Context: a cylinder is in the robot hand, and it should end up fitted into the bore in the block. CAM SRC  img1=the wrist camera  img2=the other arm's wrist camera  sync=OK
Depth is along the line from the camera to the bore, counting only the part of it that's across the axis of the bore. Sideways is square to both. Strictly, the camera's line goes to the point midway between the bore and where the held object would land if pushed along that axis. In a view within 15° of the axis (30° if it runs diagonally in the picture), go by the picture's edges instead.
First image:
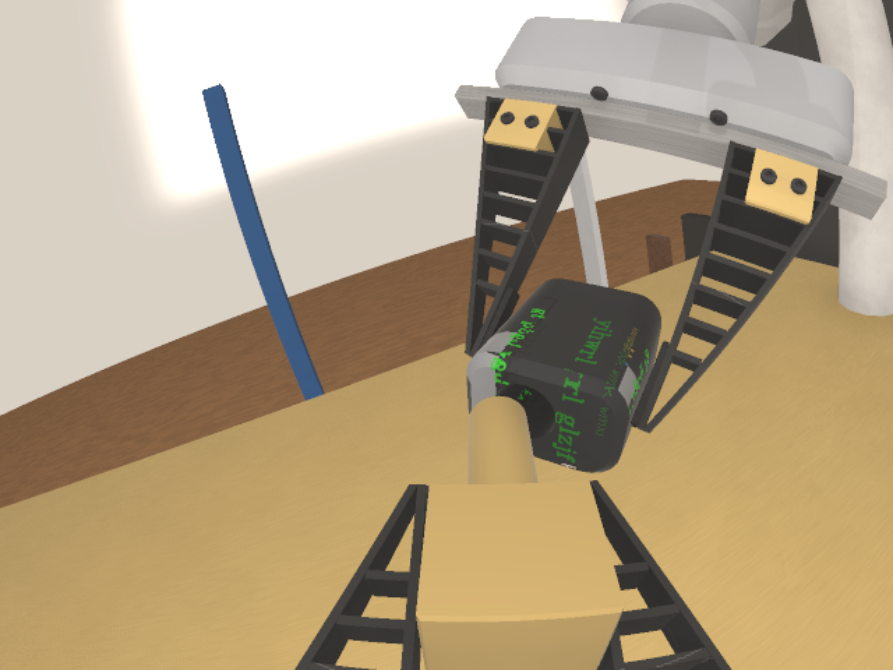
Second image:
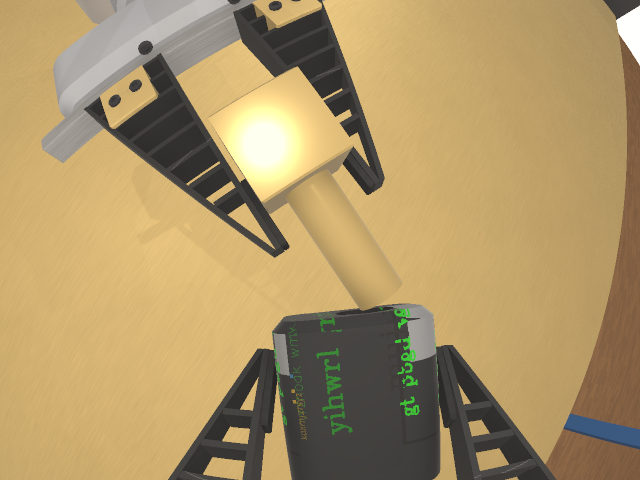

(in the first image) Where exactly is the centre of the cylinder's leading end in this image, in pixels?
(497, 420)
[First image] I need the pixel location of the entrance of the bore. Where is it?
(524, 412)
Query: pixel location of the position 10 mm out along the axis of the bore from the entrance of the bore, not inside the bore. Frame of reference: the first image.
(504, 440)
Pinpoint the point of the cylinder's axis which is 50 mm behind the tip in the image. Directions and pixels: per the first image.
(513, 622)
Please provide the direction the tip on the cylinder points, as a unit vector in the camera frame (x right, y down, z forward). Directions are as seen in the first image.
[0.02, -0.40, 0.91]
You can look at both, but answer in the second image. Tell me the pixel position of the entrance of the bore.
(364, 310)
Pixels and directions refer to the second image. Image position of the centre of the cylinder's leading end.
(380, 295)
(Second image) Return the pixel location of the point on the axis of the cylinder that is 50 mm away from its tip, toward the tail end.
(269, 129)
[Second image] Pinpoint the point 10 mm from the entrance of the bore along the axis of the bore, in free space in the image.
(360, 270)
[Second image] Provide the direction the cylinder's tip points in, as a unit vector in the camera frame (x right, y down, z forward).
[0.56, 0.83, 0.04]
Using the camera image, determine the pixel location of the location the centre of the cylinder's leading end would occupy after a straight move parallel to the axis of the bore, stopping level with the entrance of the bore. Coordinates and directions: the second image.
(382, 308)
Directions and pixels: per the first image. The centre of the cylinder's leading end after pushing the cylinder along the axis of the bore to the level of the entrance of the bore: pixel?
(504, 411)
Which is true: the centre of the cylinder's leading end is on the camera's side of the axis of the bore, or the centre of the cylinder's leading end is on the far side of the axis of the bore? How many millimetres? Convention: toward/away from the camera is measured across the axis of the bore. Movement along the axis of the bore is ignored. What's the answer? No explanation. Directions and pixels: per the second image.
Far side, 2.6 mm
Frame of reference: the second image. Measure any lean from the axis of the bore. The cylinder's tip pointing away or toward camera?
away
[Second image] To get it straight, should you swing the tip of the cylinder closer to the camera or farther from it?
closer
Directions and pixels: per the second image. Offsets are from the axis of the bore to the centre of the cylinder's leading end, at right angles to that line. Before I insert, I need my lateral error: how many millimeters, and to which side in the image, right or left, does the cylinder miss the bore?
4.4 mm, right
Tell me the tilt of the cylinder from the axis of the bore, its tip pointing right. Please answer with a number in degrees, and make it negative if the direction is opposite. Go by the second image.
+27
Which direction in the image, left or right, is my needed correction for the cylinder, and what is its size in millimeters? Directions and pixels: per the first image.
Right, 3.6 mm
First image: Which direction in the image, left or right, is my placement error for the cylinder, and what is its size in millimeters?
Left, 3.6 mm
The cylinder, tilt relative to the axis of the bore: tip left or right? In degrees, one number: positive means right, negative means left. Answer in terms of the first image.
-23
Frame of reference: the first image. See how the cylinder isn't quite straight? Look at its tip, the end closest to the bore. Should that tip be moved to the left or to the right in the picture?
Right
